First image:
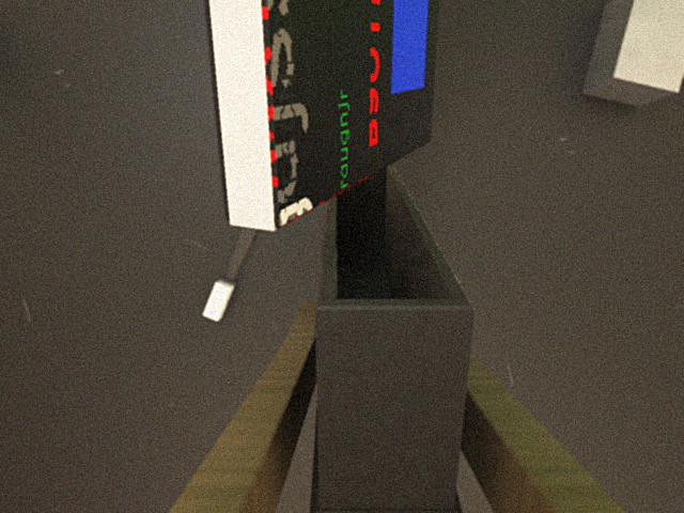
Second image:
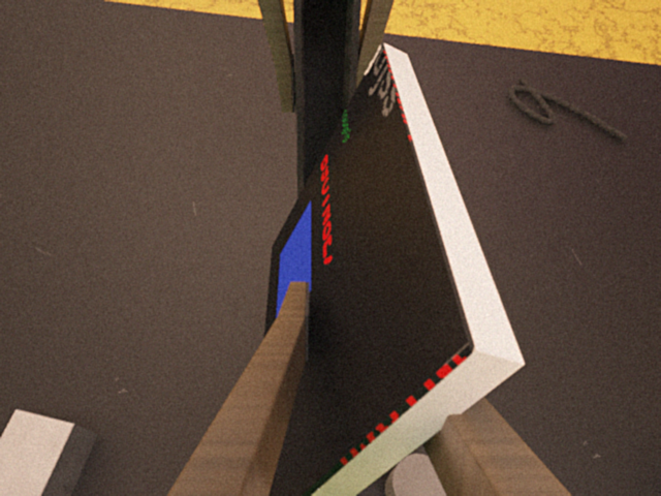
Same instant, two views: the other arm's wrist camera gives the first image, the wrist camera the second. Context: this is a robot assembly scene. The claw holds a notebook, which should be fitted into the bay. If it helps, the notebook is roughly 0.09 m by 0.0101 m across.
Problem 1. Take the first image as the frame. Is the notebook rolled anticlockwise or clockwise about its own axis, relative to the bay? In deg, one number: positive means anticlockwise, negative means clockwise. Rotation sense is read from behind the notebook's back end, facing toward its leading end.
-24.2
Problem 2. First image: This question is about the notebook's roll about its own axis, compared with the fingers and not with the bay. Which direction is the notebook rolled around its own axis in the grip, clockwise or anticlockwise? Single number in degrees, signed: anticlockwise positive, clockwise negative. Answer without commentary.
-24.2
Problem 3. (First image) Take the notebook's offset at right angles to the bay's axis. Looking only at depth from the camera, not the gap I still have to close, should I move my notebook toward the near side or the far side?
Toward the near side.
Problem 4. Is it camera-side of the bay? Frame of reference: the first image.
No.
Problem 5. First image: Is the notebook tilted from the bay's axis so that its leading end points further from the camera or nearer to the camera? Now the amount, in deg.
further, 1.4°
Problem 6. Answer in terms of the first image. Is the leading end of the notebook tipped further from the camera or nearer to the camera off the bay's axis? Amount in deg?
further, 1.4°
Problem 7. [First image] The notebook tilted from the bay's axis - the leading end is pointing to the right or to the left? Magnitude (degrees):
right, 0.4°
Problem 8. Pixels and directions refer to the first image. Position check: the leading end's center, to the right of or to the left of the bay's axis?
left
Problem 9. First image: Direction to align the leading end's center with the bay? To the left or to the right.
right
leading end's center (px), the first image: (360, 170)
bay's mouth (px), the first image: (371, 206)
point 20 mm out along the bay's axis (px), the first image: (373, 111)
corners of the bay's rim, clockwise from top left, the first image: (337, 166), (387, 166), (452, 299), (334, 299)
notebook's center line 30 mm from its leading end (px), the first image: (361, 29)
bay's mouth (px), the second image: (324, 133)
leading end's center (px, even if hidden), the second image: (330, 164)
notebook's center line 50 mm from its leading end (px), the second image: (335, 262)
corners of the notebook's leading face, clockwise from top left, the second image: (382, 44), (406, 56), (293, 251), (274, 244)
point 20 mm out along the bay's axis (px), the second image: (325, 165)
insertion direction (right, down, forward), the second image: [-0.02, -0.69, 0.72]
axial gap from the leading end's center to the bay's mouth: 6.2 mm
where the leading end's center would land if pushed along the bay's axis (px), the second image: (330, 154)
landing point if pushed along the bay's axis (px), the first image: (359, 196)
